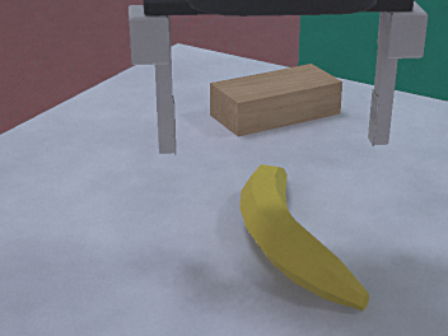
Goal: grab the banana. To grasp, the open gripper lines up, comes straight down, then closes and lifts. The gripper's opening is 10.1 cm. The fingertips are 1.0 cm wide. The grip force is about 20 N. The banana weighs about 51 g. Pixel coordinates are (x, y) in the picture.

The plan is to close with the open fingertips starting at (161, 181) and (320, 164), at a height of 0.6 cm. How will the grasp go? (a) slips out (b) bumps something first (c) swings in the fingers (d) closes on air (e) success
a
